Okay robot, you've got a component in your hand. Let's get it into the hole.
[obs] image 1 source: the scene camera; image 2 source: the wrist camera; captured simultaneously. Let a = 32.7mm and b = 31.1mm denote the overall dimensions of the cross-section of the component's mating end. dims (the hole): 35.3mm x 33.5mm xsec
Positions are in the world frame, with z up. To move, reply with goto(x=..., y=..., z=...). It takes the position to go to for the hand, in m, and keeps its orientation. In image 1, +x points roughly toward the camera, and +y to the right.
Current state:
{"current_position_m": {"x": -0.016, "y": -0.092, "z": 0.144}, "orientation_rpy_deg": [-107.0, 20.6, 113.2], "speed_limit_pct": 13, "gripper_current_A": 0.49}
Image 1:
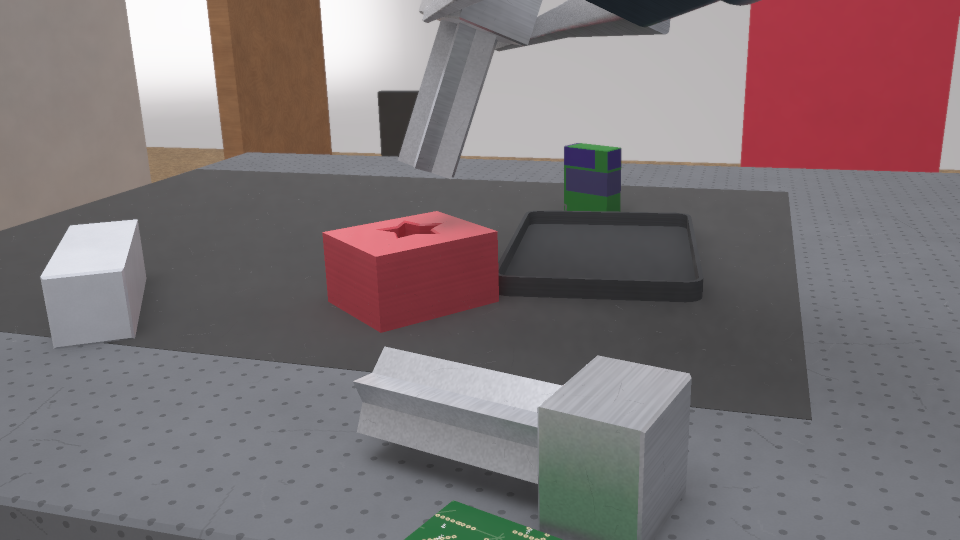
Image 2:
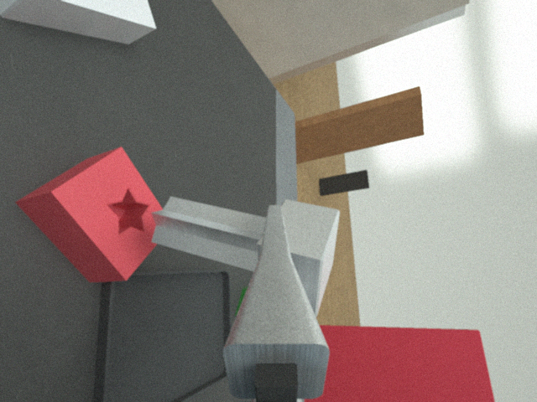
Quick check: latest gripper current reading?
0.49 A
